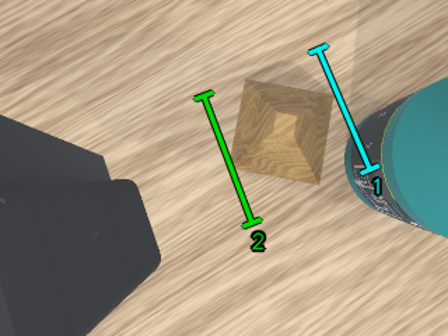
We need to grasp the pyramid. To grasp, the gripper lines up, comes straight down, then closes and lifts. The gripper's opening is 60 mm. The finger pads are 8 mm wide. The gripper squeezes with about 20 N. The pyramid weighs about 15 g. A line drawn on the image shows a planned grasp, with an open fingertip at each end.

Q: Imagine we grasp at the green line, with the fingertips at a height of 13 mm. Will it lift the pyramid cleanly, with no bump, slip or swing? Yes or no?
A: No
